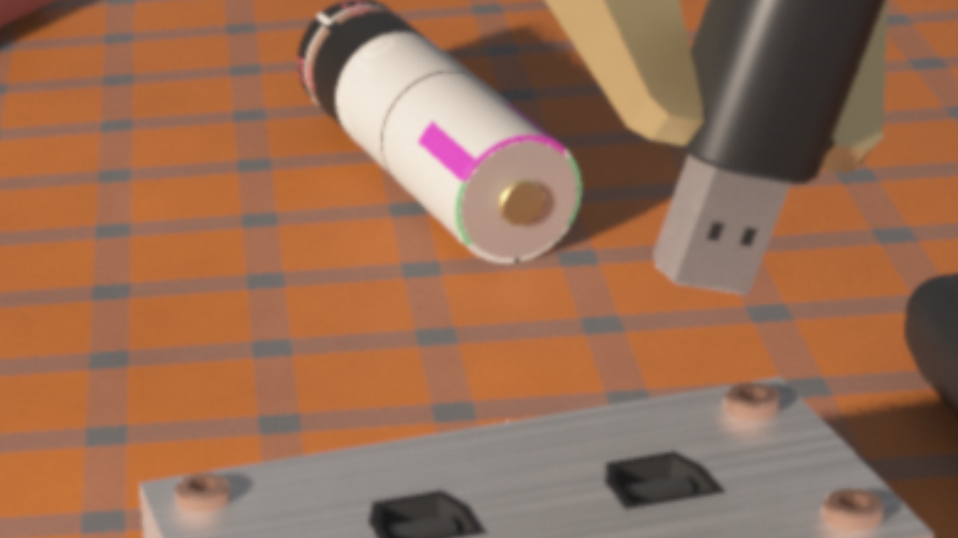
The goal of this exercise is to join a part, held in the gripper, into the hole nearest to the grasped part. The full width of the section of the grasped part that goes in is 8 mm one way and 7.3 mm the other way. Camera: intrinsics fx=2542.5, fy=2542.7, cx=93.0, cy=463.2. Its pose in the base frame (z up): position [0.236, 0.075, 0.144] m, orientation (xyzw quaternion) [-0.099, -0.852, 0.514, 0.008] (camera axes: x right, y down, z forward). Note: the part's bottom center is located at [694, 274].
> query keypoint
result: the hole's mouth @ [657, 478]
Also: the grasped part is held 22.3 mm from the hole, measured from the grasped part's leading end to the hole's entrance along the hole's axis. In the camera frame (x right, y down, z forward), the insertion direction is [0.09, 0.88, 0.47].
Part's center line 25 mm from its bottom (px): [787, 22]
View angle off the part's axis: 74 degrees
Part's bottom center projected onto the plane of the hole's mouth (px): [689, 480]
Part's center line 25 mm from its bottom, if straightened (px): [700, 20]
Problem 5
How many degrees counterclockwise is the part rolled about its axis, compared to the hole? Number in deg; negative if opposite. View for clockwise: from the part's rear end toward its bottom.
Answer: 3
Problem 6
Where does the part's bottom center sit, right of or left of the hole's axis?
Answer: Right
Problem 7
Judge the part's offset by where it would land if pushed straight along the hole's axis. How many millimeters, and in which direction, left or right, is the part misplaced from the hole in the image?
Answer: 3 mm, right
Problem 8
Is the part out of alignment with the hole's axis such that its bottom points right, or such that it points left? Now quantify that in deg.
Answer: Left, 18 degrees
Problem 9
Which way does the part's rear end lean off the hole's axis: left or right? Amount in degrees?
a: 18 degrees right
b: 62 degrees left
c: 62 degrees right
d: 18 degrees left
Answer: a
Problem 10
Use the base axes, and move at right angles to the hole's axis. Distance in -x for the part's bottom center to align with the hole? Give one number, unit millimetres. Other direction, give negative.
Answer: -3
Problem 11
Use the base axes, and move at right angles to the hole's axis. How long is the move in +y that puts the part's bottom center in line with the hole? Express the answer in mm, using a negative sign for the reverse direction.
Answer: -1
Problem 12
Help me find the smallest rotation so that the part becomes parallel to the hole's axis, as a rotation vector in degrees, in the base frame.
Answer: [0, 19, 0]
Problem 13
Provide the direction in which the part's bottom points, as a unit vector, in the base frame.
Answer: [0.33, 0.00, -0.94]
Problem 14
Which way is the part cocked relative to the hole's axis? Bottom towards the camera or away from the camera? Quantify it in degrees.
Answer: Towards, 7 degrees
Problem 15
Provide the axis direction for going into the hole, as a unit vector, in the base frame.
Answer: [0.00, 0.00, -1.00]
